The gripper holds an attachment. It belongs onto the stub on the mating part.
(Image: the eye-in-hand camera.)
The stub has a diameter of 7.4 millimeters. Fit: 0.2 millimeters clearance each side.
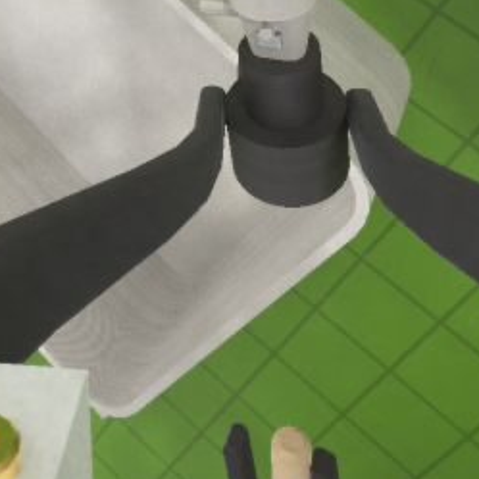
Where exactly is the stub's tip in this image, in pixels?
[291, 440]
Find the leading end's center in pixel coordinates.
[290, 161]
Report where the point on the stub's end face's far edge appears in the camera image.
[291, 429]
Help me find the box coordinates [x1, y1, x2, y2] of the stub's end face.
[279, 428, 303, 453]
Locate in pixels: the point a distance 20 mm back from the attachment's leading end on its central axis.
[280, 63]
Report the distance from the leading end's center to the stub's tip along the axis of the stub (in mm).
62
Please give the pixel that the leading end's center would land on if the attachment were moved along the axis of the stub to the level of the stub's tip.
[292, 428]
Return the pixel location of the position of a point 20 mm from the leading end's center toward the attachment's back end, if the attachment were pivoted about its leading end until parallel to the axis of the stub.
[289, 53]
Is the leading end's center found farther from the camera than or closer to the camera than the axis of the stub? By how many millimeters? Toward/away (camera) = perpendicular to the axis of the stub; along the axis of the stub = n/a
2 mm farther
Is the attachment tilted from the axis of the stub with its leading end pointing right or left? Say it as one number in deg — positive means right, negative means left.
4
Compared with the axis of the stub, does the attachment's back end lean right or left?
Left
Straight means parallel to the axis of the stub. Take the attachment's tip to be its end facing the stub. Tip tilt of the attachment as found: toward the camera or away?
As found, the tip is tilted 7° away from the camera.
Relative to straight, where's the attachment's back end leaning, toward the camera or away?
It's leaning toward the camera.
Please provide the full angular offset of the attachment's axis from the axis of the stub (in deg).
8
